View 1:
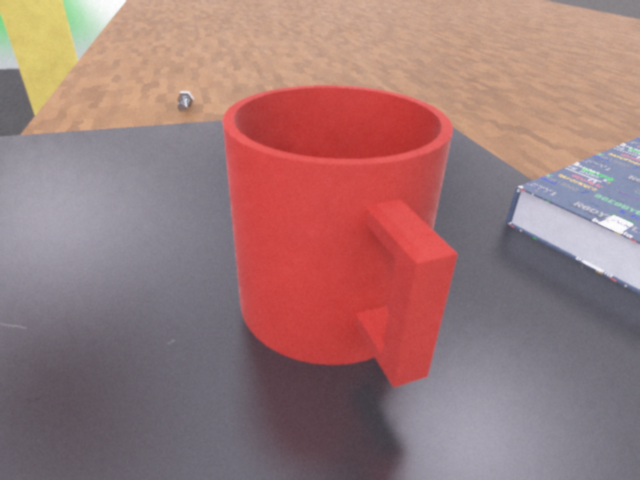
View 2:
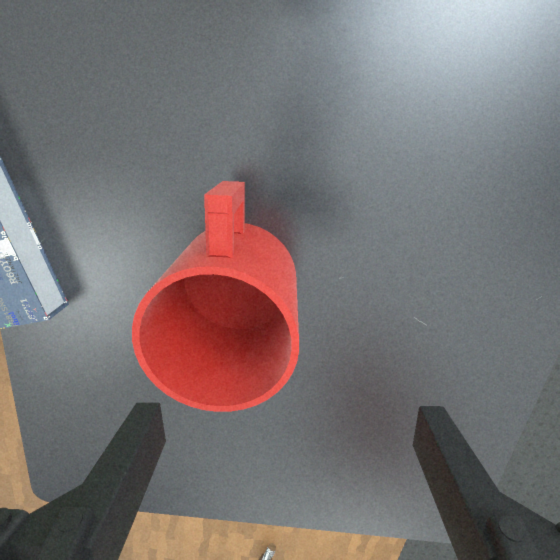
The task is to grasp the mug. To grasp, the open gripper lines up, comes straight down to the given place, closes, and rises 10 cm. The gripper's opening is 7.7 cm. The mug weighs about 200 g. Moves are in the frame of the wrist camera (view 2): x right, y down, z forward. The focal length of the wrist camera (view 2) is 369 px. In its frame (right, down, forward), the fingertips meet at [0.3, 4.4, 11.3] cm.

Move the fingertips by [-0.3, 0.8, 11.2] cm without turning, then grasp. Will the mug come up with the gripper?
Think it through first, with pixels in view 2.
Open fingertips: [216, 364] and [343, 365]
Their height above the table: 3.8 cm
Way in: a finger hits the mug at [186, 400].
Answer: No
